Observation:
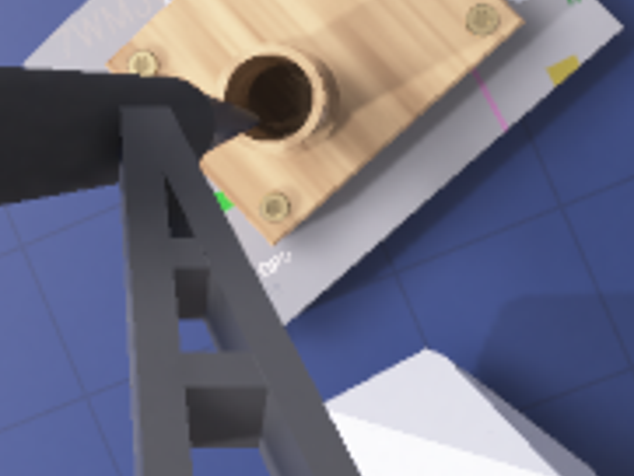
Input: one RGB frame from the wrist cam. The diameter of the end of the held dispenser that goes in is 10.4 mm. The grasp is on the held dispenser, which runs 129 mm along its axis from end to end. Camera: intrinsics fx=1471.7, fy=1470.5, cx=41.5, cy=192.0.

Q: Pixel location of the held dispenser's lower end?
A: (253,119)
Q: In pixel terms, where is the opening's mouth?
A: (268,97)
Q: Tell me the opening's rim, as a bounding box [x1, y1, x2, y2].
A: [224, 53, 313, 142]
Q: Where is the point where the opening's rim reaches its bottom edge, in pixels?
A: (268,142)
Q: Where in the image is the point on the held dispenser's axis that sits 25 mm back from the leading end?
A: (216,122)
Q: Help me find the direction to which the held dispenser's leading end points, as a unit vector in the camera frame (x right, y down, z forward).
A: [0.34, -0.06, 0.94]
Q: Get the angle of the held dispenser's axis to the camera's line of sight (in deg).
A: 12
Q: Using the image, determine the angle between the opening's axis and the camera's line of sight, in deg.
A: 3
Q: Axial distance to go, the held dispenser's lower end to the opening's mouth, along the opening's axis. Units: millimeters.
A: Unclear when looking along the axis: probably 0 to 8 mm. A look from the side would settle it.
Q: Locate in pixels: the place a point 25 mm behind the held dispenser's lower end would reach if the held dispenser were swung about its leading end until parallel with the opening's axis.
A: (241,120)
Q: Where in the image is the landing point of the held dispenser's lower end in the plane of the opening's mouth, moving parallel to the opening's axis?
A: (254,119)
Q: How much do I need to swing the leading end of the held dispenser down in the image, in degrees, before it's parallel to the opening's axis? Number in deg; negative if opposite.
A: 1
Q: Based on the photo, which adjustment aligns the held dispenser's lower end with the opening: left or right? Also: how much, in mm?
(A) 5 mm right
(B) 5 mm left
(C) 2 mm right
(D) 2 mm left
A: C
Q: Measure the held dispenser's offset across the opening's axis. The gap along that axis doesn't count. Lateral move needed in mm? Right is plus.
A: 2 mm
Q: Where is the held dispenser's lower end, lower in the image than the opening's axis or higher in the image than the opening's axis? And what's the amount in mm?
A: 3 mm lower
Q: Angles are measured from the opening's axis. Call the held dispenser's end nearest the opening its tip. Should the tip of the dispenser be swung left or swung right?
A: It should be swung left.
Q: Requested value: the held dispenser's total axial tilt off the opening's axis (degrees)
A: 8
